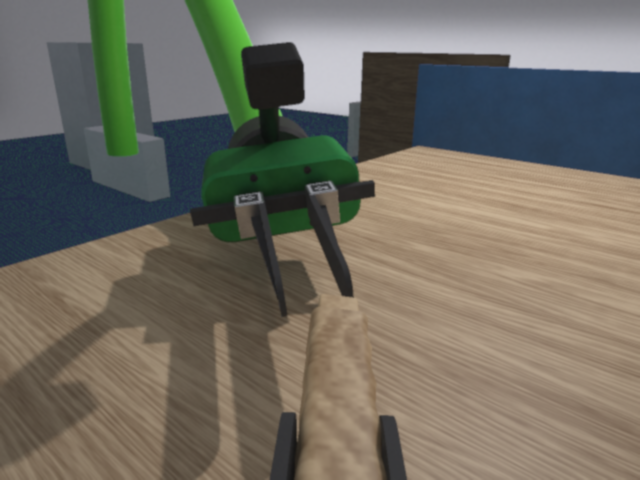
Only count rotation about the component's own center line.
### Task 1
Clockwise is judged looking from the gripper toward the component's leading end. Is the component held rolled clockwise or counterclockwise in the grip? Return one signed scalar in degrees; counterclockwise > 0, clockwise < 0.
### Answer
-6.5
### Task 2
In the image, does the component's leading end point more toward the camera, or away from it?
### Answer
away
